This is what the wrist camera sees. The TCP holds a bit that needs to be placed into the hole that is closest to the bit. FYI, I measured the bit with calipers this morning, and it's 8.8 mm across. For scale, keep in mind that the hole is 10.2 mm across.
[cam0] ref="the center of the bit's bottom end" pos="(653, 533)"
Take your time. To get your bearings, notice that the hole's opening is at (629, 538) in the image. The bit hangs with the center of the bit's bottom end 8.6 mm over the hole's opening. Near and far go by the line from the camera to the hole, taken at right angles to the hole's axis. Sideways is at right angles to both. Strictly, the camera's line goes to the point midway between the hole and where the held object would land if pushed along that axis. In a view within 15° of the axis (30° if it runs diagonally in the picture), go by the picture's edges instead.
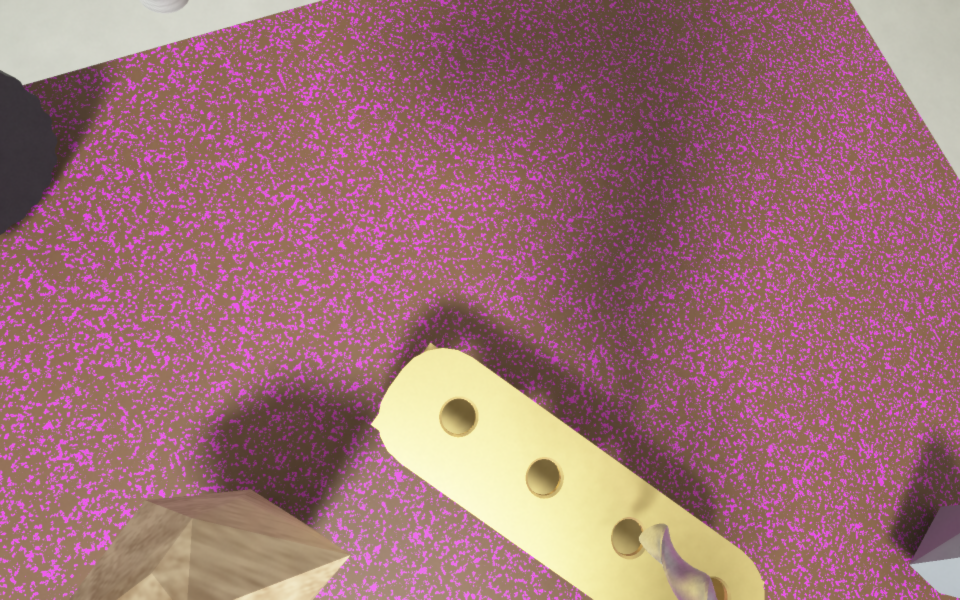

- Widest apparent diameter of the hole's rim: 37 px
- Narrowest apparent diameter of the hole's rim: 32 px
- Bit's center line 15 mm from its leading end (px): (677, 565)
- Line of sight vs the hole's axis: 31°
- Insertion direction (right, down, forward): [-0.15, 0.17, 0.97]
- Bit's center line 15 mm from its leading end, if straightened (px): (685, 554)
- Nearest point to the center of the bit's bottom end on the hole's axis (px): (644, 549)
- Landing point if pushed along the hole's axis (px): (637, 523)
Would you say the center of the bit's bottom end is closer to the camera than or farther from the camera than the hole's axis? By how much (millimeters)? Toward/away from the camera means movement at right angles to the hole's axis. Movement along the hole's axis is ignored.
0.1 mm farther
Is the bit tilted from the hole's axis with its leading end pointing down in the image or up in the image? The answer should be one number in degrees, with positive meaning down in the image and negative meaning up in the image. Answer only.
-13
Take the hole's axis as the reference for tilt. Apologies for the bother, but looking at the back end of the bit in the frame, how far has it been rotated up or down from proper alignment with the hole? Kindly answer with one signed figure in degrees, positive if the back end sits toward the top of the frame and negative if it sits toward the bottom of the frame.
-13°
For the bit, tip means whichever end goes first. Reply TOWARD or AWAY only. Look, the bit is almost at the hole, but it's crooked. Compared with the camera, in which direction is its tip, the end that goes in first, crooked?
AWAY
